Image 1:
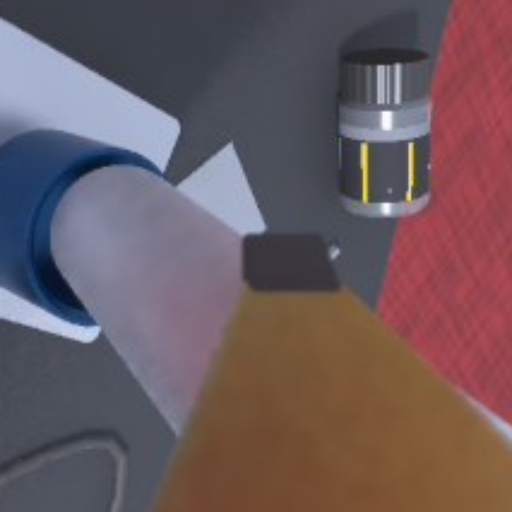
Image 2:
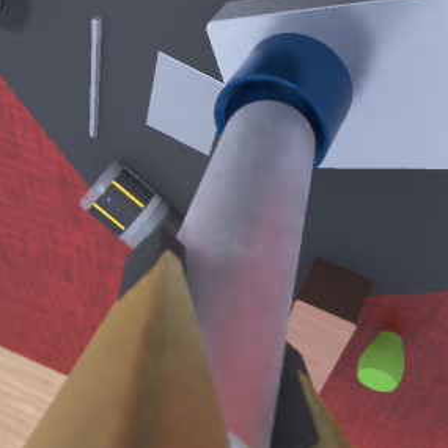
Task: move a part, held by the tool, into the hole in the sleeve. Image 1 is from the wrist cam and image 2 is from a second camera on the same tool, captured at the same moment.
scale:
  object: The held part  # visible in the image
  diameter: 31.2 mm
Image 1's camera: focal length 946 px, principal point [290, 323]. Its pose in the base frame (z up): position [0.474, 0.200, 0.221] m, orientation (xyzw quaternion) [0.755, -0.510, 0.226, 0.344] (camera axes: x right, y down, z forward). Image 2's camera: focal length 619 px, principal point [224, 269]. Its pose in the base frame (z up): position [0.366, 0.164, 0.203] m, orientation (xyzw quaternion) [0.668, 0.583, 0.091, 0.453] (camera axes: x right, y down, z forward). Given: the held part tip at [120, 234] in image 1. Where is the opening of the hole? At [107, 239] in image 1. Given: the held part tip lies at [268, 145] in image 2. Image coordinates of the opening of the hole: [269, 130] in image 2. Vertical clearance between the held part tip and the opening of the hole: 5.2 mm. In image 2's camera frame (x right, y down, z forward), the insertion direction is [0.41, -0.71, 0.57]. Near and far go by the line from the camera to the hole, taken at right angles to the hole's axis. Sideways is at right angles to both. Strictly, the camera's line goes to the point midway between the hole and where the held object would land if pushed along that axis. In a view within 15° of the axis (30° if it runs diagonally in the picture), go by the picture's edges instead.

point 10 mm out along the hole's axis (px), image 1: [132, 250]
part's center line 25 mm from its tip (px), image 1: [153, 267]
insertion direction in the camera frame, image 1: [-0.69, -0.29, 0.66]
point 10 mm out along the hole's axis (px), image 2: [258, 148]
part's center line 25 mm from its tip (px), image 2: [258, 180]
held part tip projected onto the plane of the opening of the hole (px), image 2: [274, 136]
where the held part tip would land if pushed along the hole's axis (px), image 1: [106, 229]

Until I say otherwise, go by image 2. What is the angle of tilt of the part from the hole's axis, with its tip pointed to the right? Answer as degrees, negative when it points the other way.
-6.7

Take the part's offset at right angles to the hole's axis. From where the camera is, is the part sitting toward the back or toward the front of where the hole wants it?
back

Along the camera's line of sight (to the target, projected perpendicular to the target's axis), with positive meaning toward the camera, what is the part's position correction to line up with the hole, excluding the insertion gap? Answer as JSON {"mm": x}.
{"mm": 0.9}

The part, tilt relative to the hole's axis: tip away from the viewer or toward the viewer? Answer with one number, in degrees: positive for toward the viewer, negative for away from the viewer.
-17.9

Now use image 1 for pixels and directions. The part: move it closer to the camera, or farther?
Farther
